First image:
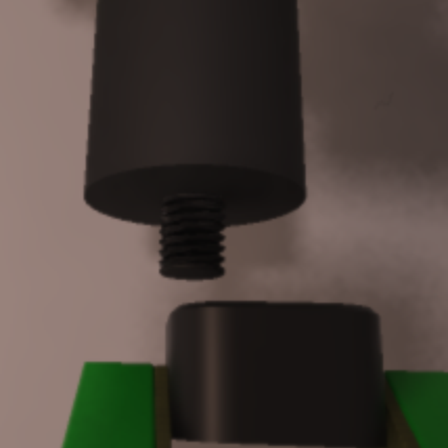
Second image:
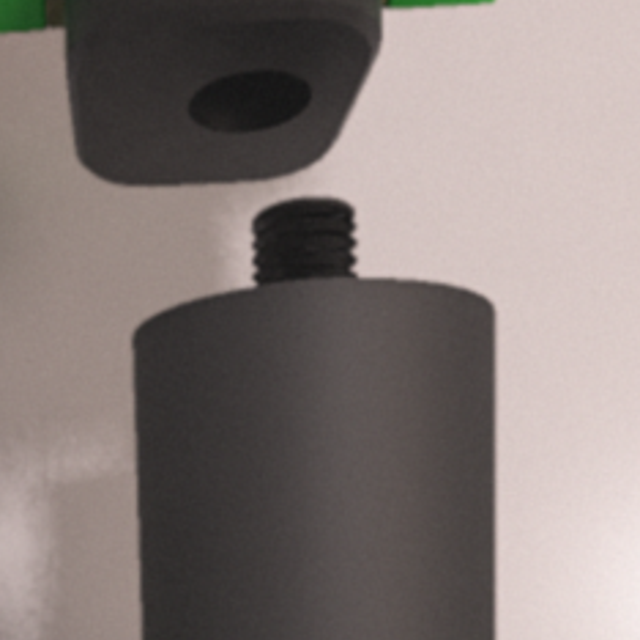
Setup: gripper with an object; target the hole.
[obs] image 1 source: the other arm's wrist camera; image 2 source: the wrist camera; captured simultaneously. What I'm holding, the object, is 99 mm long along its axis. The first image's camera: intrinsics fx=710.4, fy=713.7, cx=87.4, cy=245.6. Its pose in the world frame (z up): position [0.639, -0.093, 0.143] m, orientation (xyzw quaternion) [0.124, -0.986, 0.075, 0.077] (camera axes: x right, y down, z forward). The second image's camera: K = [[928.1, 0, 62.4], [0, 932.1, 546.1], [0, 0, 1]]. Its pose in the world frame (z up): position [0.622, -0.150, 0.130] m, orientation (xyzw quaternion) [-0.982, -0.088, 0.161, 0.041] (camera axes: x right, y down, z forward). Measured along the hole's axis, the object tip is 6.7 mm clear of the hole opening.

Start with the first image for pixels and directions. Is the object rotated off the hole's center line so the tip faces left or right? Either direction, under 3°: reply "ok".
ok
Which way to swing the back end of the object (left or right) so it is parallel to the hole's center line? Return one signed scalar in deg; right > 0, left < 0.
-1
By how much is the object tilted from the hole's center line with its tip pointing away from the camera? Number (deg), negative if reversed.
0
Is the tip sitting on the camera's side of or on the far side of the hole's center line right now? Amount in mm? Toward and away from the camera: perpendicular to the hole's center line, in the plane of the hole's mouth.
far side, 7.9 mm
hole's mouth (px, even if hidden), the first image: (242, 314)
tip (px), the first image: (191, 274)
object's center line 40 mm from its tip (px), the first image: (194, 27)
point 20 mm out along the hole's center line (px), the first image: (240, 169)
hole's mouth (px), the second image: (249, 103)
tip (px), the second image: (303, 215)
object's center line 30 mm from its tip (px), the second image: (308, 530)
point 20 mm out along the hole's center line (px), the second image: (255, 332)
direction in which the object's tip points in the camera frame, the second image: [-0.01, -1.00, 0.03]
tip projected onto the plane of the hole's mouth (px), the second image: (300, 146)
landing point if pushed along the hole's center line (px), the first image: (191, 320)
